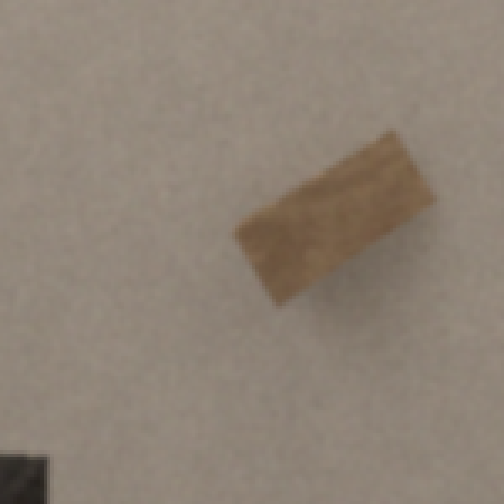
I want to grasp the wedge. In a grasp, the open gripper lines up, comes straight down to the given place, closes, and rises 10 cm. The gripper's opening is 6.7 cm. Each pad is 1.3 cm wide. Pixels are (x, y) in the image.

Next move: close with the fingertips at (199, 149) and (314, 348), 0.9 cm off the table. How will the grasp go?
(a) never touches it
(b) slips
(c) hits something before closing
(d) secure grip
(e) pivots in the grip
d
